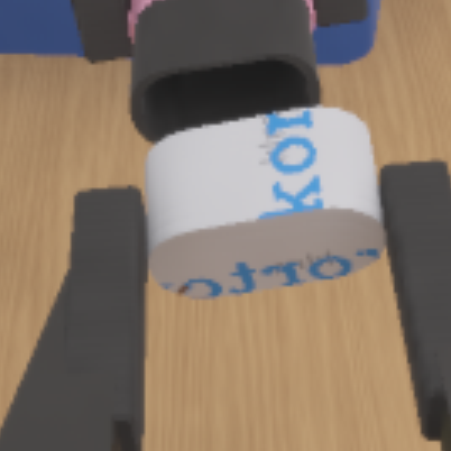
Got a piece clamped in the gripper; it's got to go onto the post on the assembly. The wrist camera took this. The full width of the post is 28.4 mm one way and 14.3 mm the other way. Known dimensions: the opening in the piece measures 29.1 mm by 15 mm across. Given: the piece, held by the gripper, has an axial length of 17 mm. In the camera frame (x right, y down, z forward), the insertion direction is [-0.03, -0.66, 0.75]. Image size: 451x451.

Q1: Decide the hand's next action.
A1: Swing the piece's back end 16° to the near side, pivoting on its leading end. Roll it 4° clockwise, as seen from its back end. Shift the piece 4 mm left and 1 mm to the near side. Then slide it straight on.
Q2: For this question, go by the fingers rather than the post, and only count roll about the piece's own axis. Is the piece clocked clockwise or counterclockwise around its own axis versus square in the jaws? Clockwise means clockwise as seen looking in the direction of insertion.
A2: counterclockwise
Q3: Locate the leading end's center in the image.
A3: (257, 155)
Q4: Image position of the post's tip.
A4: (225, 102)
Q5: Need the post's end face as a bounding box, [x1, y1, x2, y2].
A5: [130, 53, 321, 148]
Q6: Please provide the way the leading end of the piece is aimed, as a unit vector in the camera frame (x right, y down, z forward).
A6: [-0.06, -0.84, 0.54]
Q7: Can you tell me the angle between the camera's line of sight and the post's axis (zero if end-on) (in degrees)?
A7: 34°
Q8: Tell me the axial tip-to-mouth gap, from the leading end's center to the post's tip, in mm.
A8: 12 mm
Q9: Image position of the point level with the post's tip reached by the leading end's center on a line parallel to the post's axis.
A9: (253, 104)
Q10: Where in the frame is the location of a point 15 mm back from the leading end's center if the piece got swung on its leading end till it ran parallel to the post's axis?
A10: (262, 225)
